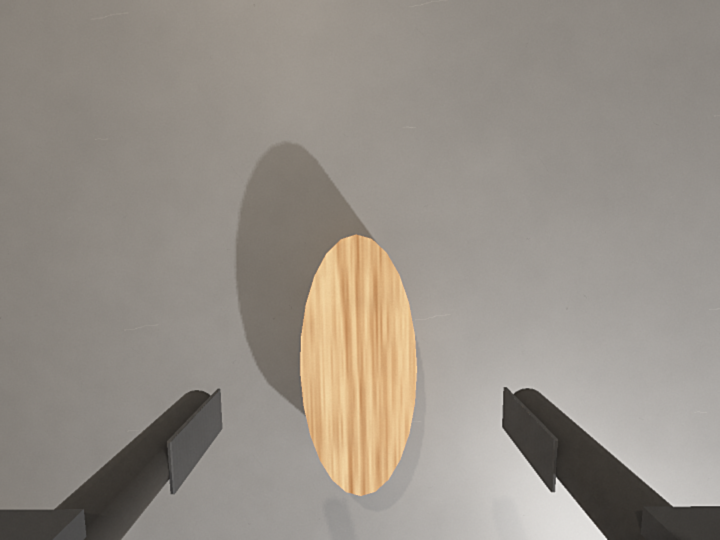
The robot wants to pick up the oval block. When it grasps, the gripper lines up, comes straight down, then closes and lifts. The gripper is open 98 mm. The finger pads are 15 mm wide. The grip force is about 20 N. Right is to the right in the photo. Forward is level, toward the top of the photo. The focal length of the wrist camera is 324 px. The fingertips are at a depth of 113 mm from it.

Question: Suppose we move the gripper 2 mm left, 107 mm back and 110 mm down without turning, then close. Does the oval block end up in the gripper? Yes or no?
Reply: No

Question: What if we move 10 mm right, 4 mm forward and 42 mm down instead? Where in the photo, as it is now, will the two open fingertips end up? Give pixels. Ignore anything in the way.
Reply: (279, 354) and (485, 353)

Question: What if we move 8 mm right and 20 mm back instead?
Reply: (247, 463) and (523, 461)

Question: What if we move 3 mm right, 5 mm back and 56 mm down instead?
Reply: (274, 361) and (461, 360)

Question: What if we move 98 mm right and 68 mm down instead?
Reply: (450, 345) and (626, 344)

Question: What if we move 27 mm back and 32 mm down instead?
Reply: (254, 428) and (469, 427)

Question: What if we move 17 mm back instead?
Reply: (223, 453) and (500, 452)

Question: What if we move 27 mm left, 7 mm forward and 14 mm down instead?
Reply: (167, 372) and (417, 371)
